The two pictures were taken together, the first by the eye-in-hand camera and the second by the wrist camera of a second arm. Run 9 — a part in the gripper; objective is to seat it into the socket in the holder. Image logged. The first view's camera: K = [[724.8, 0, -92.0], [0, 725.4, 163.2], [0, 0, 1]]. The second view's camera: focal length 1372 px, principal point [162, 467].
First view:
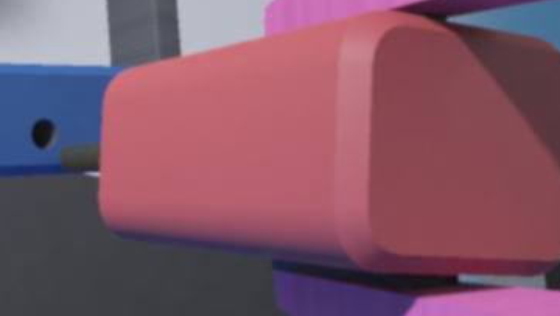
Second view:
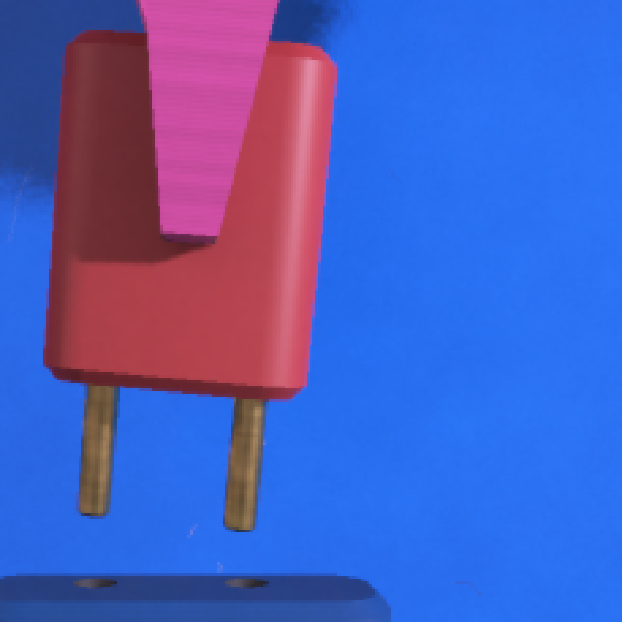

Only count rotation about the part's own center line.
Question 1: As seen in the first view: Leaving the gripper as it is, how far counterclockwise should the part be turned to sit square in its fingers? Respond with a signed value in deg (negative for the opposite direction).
+6
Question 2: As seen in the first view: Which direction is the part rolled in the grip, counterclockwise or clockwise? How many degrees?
Clockwise, 6°
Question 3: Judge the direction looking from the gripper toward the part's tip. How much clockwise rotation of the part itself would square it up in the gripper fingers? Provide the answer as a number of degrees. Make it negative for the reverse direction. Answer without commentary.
-6
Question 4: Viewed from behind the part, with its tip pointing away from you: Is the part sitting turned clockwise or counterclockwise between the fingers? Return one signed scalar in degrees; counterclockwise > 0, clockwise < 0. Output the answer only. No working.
-6
